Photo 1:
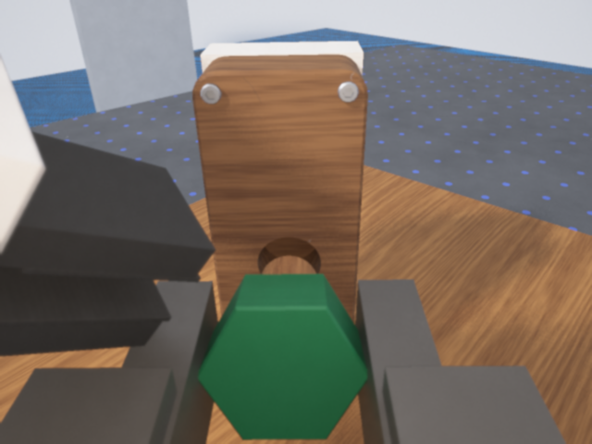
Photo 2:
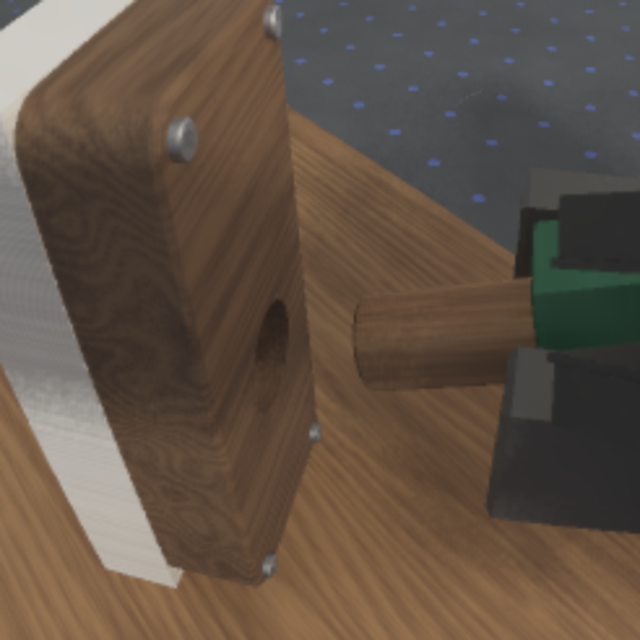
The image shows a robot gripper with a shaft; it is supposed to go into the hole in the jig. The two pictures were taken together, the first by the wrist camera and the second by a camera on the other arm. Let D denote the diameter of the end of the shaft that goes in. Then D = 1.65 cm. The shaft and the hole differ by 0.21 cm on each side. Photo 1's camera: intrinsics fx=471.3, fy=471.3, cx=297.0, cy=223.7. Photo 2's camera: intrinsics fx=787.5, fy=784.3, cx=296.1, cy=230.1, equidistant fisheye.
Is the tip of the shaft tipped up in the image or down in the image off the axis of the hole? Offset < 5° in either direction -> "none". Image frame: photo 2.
Down

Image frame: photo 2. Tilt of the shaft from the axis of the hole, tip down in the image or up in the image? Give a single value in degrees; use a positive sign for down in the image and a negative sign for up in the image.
10.6

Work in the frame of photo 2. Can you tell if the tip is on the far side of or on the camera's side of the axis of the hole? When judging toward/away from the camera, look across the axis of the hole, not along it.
Camera's side

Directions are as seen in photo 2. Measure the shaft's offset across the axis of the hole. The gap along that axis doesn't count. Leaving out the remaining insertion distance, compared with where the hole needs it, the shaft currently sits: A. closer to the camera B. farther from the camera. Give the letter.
A

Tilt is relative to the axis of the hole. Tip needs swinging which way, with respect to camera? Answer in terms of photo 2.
Toward the camera.

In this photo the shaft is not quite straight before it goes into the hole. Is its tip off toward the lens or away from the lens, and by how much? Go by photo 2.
Away from the lens, 11.2°

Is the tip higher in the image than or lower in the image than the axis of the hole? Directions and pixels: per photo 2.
Higher

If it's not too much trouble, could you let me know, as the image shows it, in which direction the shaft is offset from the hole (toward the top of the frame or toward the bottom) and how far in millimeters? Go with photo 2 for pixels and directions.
Toward the top of the frame, 4.7 mm

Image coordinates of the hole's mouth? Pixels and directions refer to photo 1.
(289, 263)

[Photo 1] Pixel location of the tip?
(289, 282)

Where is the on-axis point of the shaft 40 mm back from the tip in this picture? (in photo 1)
(284, 358)

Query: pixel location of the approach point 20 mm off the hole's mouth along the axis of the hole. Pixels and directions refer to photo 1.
(287, 304)

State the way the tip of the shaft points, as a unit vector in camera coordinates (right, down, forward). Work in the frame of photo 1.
[0.01, -0.27, 0.96]

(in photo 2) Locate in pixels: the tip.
(368, 342)

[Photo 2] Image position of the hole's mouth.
(271, 356)

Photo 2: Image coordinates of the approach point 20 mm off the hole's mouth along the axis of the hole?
(382, 372)

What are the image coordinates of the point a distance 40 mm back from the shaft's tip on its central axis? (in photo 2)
(610, 322)

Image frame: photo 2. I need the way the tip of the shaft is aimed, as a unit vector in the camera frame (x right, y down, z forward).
[-0.91, 0.12, 0.41]

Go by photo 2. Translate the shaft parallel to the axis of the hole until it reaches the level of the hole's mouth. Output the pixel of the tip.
(269, 329)

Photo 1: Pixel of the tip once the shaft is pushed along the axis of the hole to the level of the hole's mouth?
(290, 247)
